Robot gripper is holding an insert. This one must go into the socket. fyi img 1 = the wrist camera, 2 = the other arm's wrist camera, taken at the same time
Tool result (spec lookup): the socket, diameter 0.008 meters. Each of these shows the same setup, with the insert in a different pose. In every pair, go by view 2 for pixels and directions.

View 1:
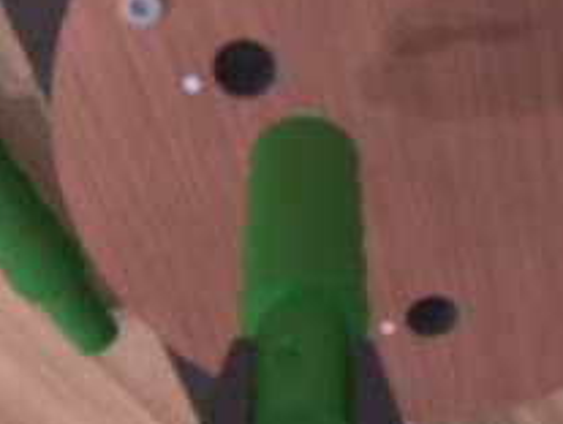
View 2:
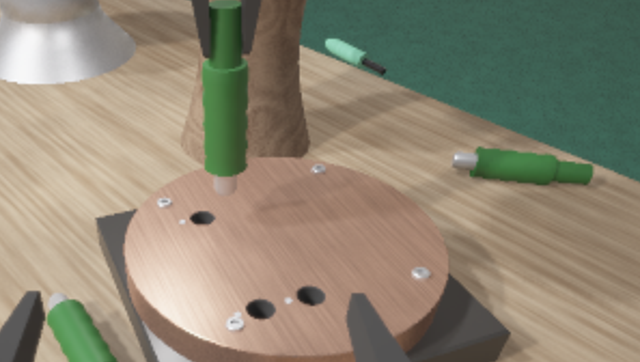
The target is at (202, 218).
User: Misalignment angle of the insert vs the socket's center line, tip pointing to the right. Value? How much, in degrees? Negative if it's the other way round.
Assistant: 1
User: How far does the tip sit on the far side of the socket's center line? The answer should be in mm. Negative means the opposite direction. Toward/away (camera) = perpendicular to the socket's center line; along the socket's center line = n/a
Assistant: -1

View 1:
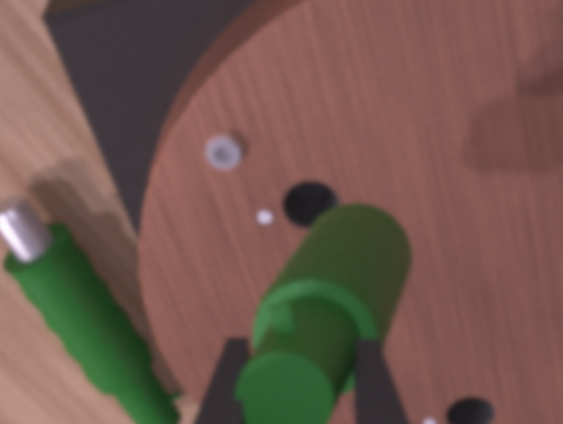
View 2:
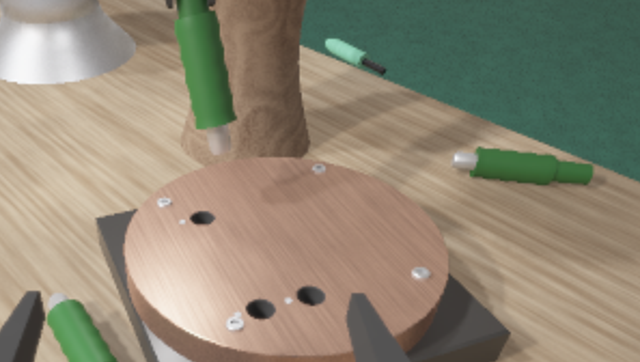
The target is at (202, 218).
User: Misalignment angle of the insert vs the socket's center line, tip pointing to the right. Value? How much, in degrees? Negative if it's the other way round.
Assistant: 12
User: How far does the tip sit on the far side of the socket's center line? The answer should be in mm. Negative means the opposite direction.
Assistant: 8

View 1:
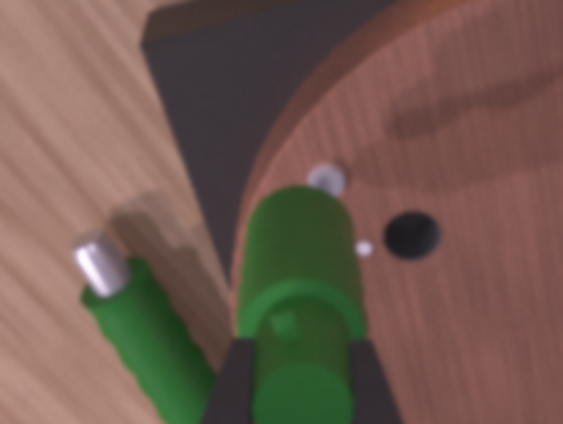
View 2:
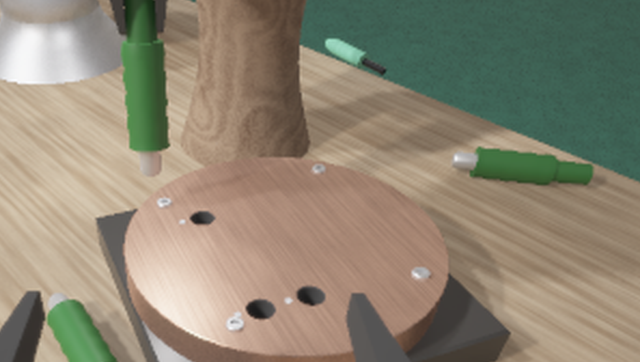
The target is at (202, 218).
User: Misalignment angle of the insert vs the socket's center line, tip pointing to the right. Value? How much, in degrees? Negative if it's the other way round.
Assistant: 0
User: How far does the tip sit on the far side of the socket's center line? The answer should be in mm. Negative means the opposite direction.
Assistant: 10

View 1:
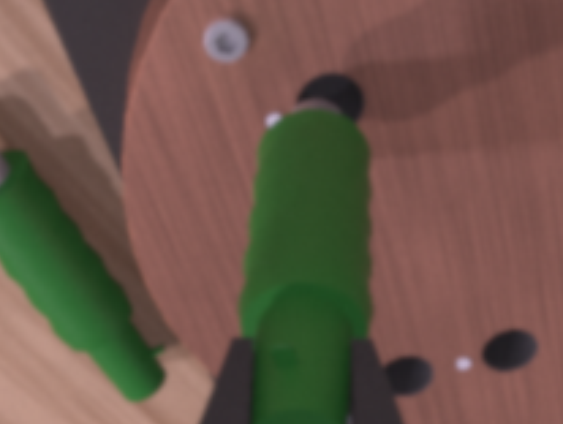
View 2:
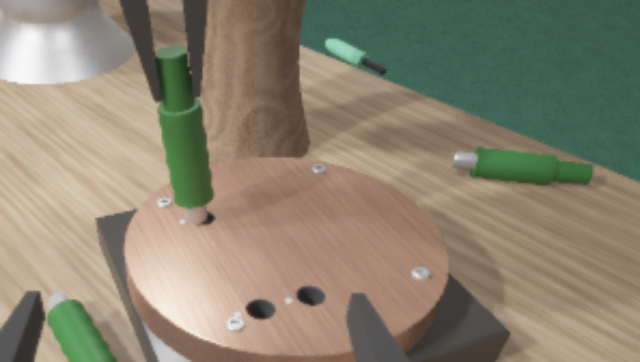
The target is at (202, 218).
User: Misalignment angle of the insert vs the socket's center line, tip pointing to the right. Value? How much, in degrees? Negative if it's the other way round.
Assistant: 7
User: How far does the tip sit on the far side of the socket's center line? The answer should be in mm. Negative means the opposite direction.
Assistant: -2

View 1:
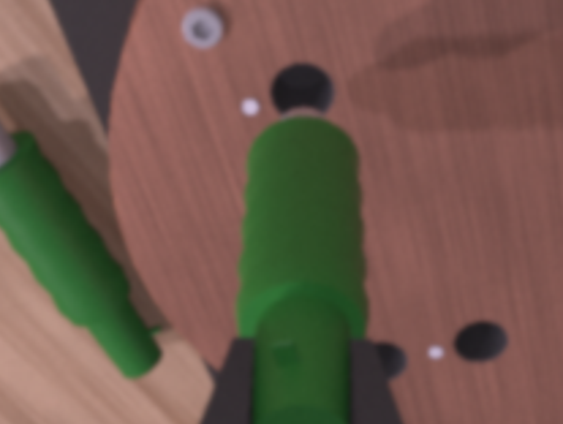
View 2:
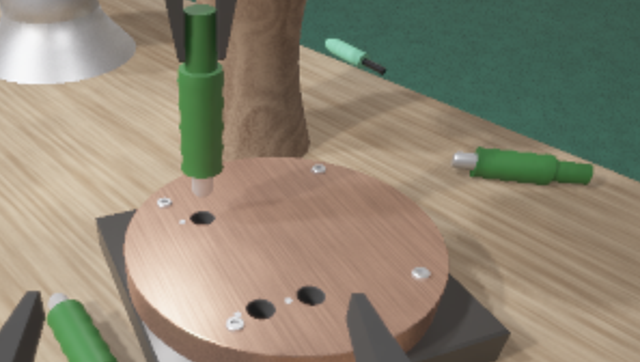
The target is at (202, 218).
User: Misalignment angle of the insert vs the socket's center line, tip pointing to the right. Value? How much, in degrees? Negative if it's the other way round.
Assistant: 0
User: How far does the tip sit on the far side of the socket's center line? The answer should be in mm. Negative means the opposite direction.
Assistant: 0
